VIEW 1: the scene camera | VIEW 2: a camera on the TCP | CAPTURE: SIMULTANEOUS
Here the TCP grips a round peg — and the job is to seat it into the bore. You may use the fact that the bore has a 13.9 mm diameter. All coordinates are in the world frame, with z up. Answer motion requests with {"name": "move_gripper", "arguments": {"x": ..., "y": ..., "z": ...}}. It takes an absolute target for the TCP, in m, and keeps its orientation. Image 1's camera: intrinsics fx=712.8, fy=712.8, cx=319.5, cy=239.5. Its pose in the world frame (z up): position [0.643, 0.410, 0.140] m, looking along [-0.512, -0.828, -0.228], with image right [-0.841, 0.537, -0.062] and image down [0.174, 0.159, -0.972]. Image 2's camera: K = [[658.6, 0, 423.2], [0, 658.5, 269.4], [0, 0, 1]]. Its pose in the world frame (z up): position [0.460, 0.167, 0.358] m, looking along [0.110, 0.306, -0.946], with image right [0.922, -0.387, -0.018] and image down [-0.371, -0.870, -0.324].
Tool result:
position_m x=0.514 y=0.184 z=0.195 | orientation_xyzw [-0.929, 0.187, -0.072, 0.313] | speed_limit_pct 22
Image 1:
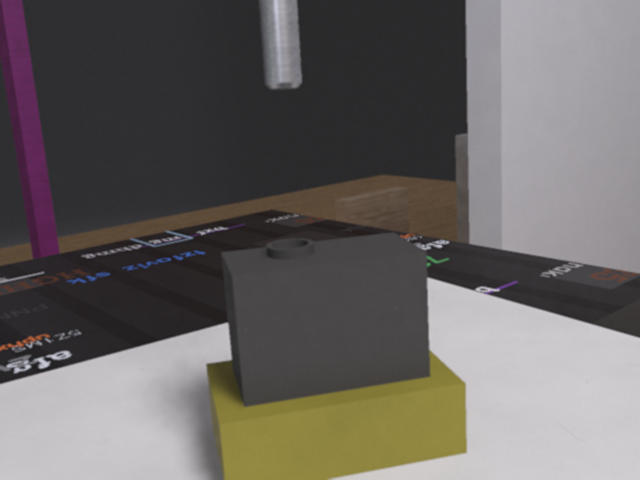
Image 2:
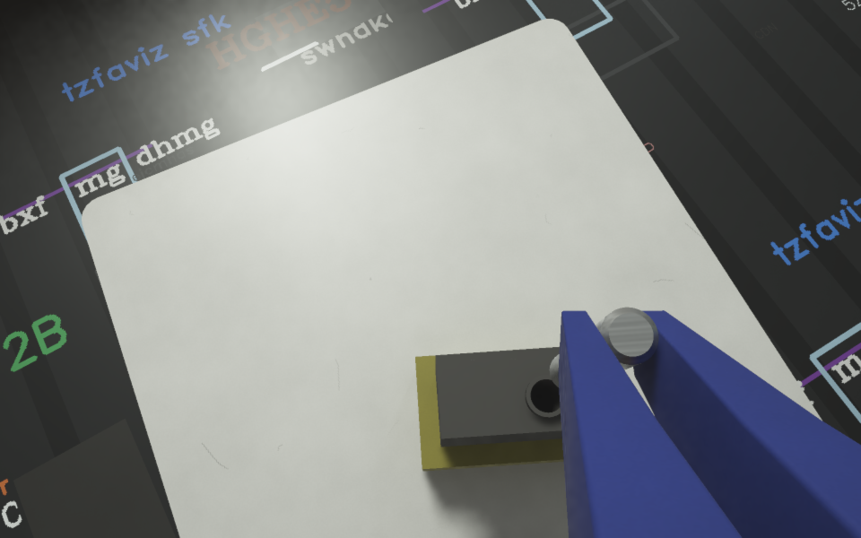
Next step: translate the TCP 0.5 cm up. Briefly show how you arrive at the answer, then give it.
Now at x=0.514 y=0.184 z=0.195
Move by x=0.000 y=0.000 z=0.005
x: 0.514 + 0.000 = 0.514
y: 0.184 + 0.000 = 0.184
z: 0.195 + 0.005 = 0.200
=> {"name": "move_gripper", "arguments": {"x": 0.514, "y": 0.184, "z": 0.200}}
